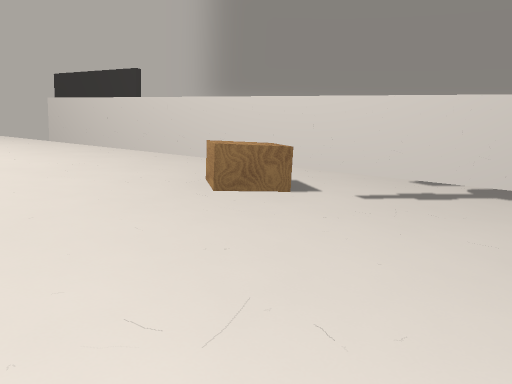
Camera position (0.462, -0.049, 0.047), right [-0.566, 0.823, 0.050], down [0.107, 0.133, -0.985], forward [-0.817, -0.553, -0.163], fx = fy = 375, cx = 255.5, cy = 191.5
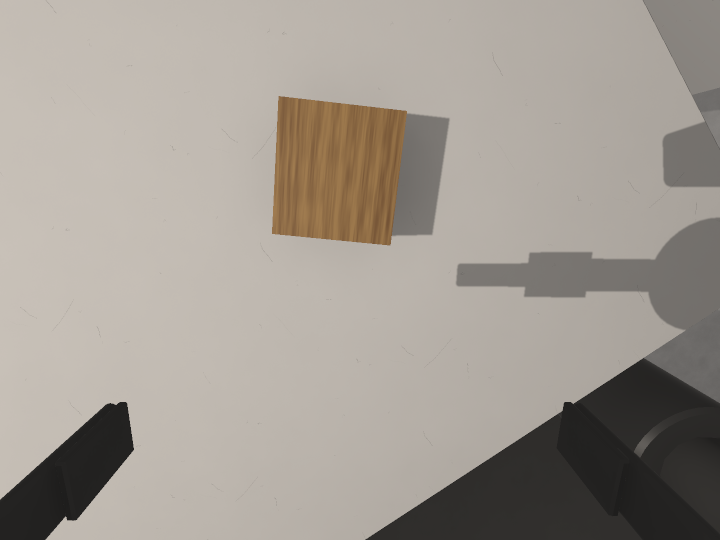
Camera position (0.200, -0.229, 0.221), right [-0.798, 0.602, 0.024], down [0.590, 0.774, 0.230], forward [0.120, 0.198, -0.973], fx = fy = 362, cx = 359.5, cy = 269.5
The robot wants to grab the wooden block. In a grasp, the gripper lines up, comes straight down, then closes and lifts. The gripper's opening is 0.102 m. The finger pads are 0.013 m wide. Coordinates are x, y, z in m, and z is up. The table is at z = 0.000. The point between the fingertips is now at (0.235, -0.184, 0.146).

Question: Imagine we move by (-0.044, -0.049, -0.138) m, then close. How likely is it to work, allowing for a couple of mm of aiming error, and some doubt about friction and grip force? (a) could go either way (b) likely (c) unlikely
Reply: b

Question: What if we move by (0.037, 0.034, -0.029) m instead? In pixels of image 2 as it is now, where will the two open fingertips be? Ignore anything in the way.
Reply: (175, 496) and (468, 494)

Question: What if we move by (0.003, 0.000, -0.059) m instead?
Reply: (215, 331) and (471, 332)

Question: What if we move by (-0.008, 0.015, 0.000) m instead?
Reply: (199, 451) and (615, 449)

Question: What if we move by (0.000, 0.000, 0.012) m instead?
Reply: (97, 463) and (590, 461)

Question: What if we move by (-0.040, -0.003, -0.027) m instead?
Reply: (277, 285) and (620, 288)

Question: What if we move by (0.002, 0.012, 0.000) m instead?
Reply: (162, 464) and (576, 462)

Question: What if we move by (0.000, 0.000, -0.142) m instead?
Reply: (267, 276) and (432, 277)
